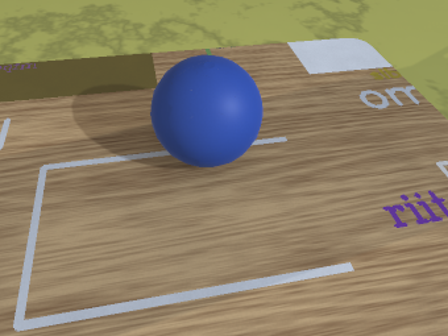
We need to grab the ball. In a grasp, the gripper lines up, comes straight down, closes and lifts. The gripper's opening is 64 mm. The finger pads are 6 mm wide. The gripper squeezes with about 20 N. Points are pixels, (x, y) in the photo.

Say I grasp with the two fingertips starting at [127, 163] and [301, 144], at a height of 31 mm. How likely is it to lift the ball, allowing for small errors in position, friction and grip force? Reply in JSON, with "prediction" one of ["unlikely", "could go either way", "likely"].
{"prediction": "unlikely"}
